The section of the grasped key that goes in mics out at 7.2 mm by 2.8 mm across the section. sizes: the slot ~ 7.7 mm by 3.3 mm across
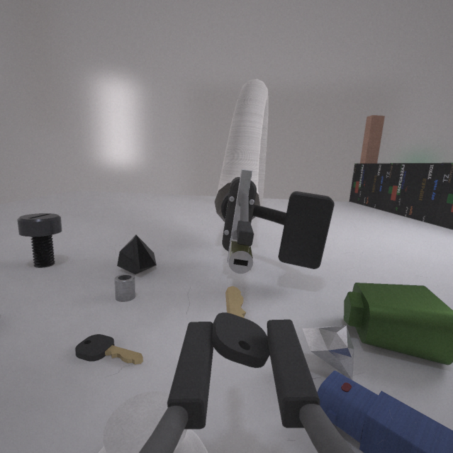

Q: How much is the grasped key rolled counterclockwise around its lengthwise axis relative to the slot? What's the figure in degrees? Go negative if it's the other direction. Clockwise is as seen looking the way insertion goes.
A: -14
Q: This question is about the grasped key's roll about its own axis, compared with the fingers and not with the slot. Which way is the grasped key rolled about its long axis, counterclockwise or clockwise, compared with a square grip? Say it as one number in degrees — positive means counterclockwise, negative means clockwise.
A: -26
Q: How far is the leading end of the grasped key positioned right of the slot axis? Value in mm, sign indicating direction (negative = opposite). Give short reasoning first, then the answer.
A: Leading end at (233, 289), slot at (240, 262)
Gap along the axis ≈ 26.8 mm
Pushed straight in, it lands at (233, 265)
Its miss has a component of 7.2 px left
Scale that way ≈ 1.85 px/mm
Offset = 7.2 / 1.85 = 3.9 mm
Answer: -3.9
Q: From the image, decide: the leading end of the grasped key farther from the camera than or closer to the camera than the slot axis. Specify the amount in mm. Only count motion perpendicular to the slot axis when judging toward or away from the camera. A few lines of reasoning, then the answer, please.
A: Leading end at (233, 289), slot at (240, 262)
Gap along the axis ≈ 26.8 mm
Pushed straight in, it lands at (233, 265)
Its miss has a component of 3.1 px farther from the camera
Scale that way ≈ 1.72 px/mm
Offset = 3.1 / 1.72 = 1.8 mm
Answer: 1.8 mm farther
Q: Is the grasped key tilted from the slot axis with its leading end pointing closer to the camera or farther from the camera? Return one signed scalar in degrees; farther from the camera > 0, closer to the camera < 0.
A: -1
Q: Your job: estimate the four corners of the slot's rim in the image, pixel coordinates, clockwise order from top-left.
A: (234, 258), (248, 260), (247, 266), (233, 264)
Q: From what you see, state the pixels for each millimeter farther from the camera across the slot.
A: 1.7
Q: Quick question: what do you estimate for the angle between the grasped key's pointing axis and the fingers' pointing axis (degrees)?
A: 4
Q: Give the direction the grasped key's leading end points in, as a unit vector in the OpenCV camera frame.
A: [-0.04, -0.26, 0.96]
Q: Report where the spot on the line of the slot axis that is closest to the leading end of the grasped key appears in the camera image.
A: (242, 285)
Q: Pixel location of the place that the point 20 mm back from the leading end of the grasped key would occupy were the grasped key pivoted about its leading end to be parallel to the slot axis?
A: (233, 314)
